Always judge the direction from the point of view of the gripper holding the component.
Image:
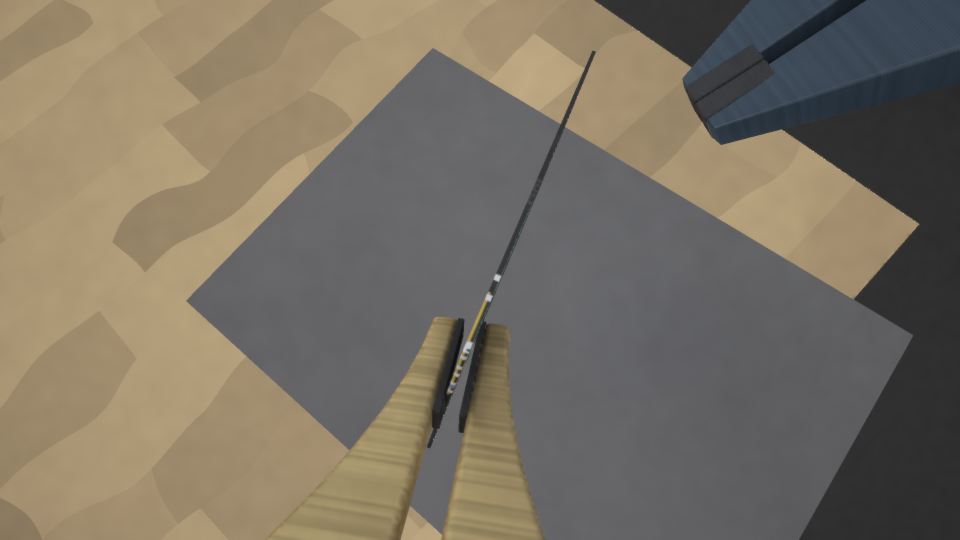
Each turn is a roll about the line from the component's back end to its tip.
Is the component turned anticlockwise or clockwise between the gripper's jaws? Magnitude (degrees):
clockwise, 11°

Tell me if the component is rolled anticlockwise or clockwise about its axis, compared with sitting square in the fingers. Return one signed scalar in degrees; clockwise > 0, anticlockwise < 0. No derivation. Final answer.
+11
